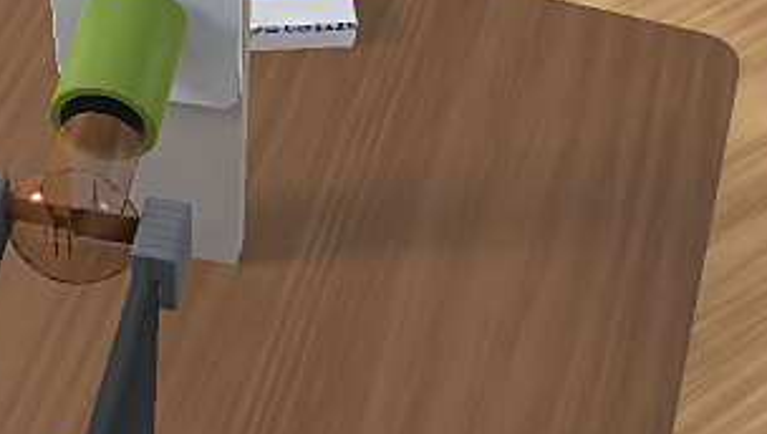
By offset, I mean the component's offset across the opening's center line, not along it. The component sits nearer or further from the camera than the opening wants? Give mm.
Nearer, 3.0 mm.
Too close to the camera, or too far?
Too close.
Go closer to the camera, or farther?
Farther.
